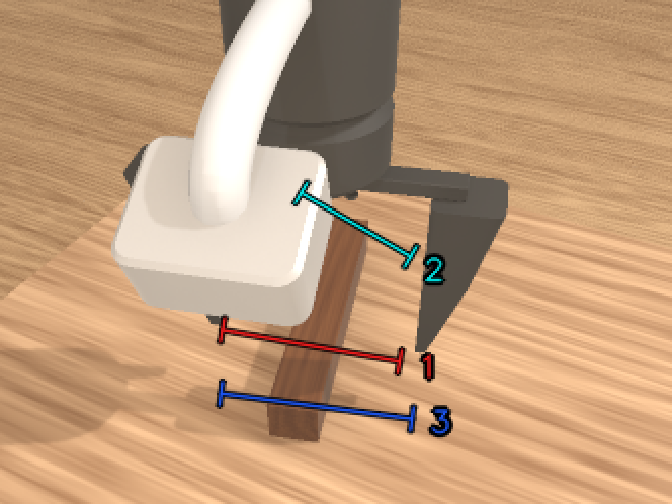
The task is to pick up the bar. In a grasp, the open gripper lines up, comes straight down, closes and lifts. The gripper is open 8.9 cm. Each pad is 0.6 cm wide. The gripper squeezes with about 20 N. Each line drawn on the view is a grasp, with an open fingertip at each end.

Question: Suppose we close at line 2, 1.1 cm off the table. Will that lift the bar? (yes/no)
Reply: no
